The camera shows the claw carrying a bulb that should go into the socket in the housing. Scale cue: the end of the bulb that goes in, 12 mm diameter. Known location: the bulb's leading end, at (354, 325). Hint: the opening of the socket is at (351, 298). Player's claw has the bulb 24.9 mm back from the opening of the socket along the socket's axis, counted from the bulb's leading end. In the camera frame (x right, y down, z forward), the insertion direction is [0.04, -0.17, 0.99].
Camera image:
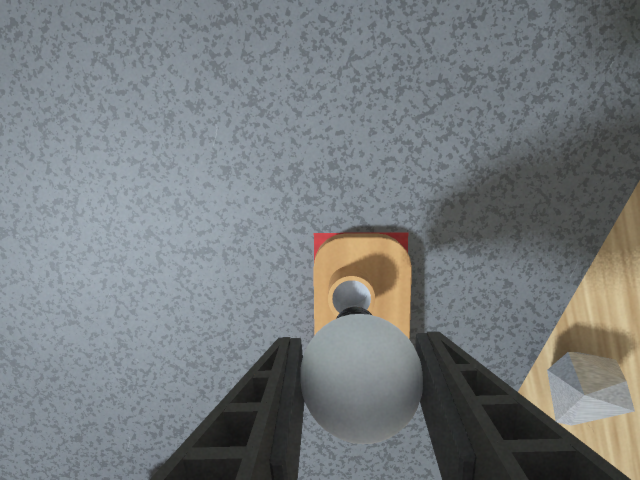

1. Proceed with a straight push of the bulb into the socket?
Yes. It's lined up and straight, so slide it straight in.
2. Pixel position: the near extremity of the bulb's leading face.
(352, 306)
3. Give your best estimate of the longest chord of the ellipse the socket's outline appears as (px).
39 px
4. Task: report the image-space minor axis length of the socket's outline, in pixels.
37 px
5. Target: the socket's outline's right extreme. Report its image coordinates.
(370, 296)
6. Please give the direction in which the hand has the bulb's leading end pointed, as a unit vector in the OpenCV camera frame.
[0.04, -0.17, 0.99]
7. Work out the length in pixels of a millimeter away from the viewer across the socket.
2.8
